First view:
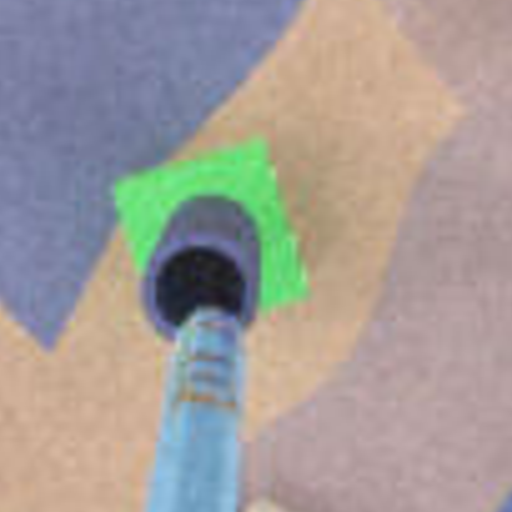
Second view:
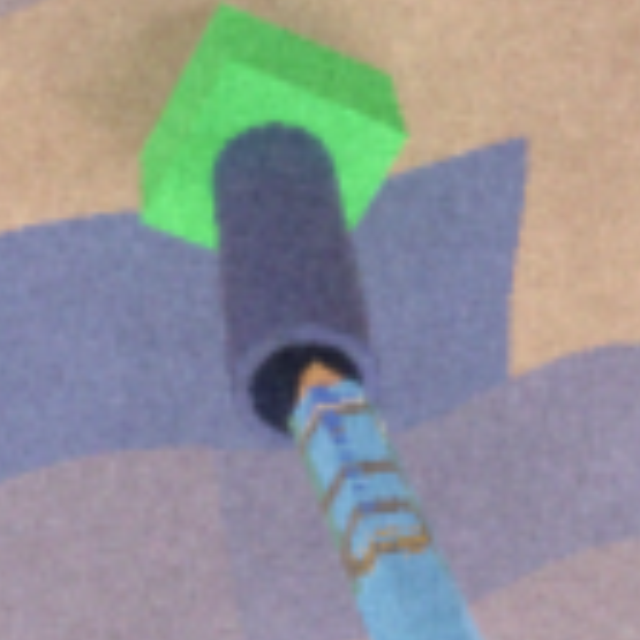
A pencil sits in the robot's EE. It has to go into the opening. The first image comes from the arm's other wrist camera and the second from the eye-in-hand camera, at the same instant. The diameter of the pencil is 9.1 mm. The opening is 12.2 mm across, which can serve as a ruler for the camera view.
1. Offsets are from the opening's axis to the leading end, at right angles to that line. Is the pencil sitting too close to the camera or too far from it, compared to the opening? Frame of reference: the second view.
Too close
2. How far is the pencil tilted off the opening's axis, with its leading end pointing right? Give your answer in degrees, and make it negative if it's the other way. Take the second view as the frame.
-7
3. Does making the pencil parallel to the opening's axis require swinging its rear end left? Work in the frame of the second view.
yes
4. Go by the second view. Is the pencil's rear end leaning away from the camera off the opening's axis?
no
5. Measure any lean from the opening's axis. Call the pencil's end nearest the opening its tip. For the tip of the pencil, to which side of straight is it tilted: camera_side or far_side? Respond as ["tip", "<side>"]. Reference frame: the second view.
["tip", "far_side"]
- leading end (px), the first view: (214, 311)
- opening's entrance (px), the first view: (200, 291)
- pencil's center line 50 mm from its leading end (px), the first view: (198, 456)
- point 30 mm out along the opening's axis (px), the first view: (191, 331)
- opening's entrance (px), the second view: (306, 389)
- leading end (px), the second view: (310, 365)
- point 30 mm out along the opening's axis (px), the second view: (331, 560)
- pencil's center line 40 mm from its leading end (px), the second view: (393, 561)
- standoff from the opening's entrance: 0 mm
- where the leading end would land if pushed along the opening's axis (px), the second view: (310, 364)
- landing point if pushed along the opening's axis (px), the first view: (214, 311)
